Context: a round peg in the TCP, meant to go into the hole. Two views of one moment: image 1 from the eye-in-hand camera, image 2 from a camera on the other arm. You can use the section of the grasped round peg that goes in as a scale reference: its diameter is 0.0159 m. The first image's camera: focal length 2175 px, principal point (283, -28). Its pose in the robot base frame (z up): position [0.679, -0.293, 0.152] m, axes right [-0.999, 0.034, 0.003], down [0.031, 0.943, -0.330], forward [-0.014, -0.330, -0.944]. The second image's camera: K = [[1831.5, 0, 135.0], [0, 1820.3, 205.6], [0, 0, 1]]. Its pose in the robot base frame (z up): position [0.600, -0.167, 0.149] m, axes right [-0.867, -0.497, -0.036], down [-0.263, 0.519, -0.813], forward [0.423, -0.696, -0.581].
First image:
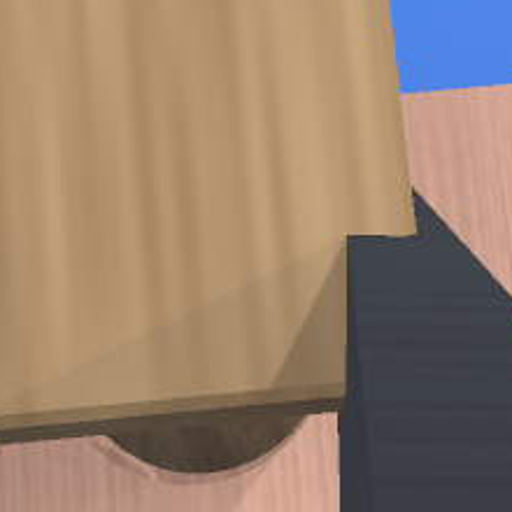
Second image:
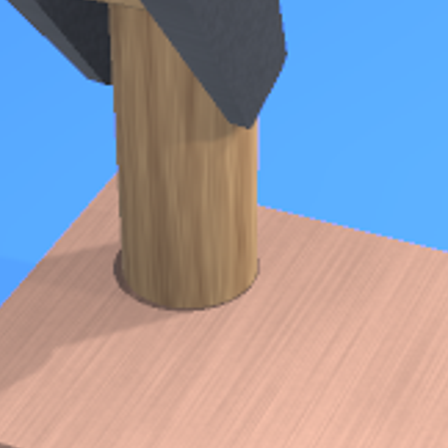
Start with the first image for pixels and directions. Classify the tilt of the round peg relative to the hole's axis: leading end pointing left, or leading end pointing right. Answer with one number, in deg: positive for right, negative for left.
0.1
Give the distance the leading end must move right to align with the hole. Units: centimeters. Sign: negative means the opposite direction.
-0.05
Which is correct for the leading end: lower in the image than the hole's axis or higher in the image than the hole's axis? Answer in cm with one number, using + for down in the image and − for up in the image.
0.00
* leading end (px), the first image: (198, 343)
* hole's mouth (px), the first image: (190, 343)
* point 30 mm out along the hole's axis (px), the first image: (167, 240)
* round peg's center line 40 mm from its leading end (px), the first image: (166, 190)
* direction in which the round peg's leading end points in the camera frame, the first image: [0.00, 0.33, 0.94]
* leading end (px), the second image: (189, 266)
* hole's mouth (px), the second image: (186, 266)
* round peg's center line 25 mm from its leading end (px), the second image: (185, 85)
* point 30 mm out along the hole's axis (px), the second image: (180, 46)
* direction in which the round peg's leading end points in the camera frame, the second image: [0.04, 0.81, 0.58]
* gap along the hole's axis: 0.02 cm
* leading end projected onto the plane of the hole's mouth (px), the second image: (190, 267)
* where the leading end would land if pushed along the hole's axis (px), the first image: (198, 343)
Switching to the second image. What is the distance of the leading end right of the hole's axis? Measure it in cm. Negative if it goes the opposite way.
0.05
